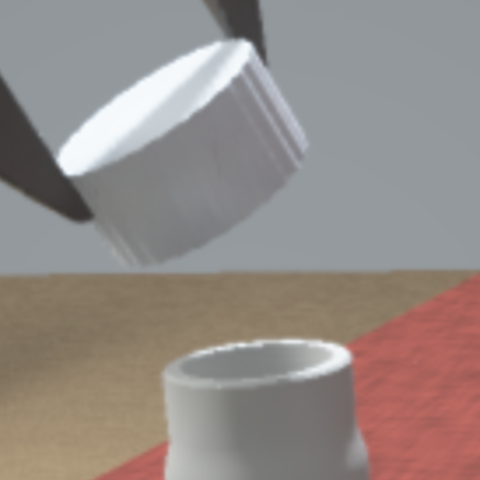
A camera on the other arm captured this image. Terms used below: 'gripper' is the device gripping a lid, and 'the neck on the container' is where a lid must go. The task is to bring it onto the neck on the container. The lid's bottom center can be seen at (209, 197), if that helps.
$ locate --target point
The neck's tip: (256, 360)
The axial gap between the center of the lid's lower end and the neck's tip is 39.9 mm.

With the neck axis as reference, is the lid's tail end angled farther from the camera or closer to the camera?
closer
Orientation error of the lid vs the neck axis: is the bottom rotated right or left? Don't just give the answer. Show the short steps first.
Bottom at (209, 197)
20 mm back along its center line: (164, 128)
If it were straight, that would be at (201, 112)
The difference has a component of 37.2 px left
At about 4.28 px/mm, that's 37.2 / 4.28 = 8.7 mm
Its tail end leans asin(8.7 / 20) = 26° that way, so its bottom points right
=> right
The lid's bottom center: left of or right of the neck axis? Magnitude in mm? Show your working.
Bottom at (209, 197), neck at (256, 360)
Gap along the axis ≈ 39.9 mm
Pushed straight on, it lands at (225, 360)
Its miss has a component of 30.8 px left
Scale that way ≈ 4.08 px/mm
Offset = 30.8 / 4.08 = 7.5 mm
=> left, 7.5 mm
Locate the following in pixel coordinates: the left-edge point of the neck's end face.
(166, 369)
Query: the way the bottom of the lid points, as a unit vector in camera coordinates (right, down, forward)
[0.51, 0.74, 0.45]
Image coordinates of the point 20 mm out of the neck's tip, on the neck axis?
(249, 279)
